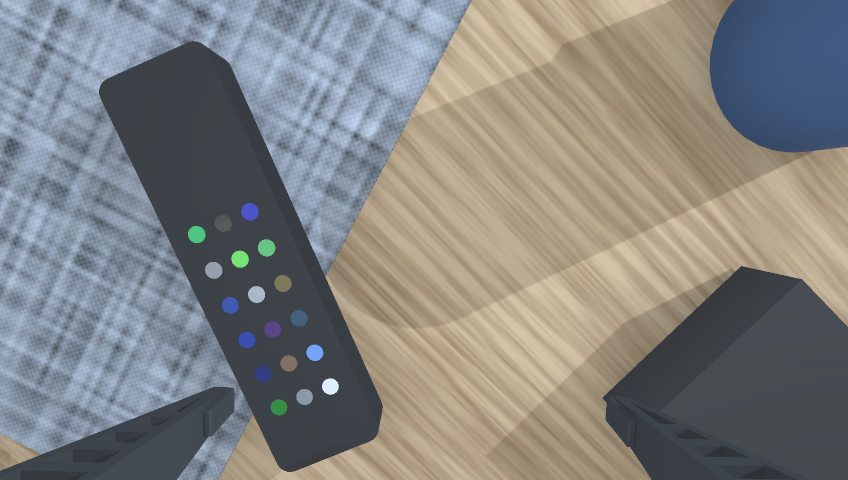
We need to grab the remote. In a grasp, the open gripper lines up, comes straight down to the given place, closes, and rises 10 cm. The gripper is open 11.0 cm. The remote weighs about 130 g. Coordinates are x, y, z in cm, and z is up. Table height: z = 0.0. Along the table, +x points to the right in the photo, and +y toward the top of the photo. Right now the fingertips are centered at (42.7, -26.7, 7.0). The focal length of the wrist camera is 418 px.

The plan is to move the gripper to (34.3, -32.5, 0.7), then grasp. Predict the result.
A finger catches its edge, and pushes it aside.

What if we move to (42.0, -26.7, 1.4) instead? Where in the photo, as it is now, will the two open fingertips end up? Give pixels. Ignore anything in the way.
(276, 336) and (531, 342)

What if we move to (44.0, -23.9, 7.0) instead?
(274, 307) and (653, 316)

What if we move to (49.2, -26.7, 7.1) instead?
(454, 401) and (829, 410)

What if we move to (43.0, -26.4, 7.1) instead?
(242, 392) and (617, 401)

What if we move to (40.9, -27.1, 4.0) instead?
(223, 370) and (520, 378)
